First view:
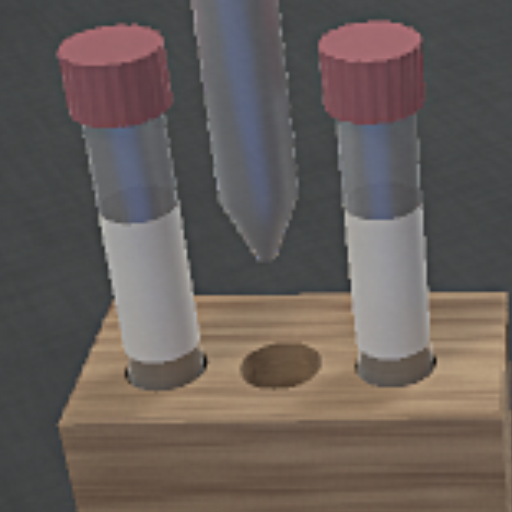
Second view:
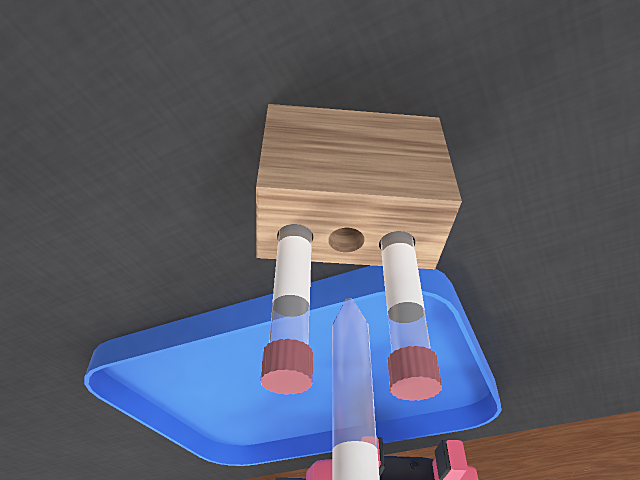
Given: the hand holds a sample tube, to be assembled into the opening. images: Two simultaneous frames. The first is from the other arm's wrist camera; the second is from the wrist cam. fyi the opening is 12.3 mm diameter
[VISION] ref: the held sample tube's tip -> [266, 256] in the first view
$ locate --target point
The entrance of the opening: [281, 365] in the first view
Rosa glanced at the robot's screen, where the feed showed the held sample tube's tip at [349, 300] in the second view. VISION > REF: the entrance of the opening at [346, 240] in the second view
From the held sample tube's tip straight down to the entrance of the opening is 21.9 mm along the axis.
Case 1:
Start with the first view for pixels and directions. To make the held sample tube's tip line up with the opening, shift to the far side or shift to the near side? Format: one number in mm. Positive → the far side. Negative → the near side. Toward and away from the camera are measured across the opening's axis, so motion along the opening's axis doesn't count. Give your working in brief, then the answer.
The first view: tip at [266, 256], opening at [281, 365]
The second view: tip at [349, 300], opening at [346, 240]
Let g be the gap along the axis, d the offset away from the first view's camera, and s the offset to the right in the first view
s ≈ -0.1 mm
In the first view it looks 15.5 mm out along the axis: 0.82 g + 0.57 d = 15.5
In the second view it looks 19.0 mm out along the axis: 0.73 g - 0.68 d - 0.05 s = 19.0
Solving: g = 21.9 mm, d = -4.4 mm
=> 4.4
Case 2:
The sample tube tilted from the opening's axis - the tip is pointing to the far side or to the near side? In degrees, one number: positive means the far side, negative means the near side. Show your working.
If it were straight, the sample tube would be seen about 59° from end-on
It's seen about 62° from end-on
Its back end leans 62 - 59 = 3° to the far side, so its tip points to the near side
=> -3
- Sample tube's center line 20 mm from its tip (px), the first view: [250, 127]
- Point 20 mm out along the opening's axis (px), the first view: [266, 252]
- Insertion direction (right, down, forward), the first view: [0.01, 0.86, 0.51]
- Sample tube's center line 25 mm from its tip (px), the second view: [351, 371]
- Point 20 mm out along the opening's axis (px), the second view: [348, 287]
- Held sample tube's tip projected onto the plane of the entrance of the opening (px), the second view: [347, 248]
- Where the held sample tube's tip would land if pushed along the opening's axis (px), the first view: [282, 382]
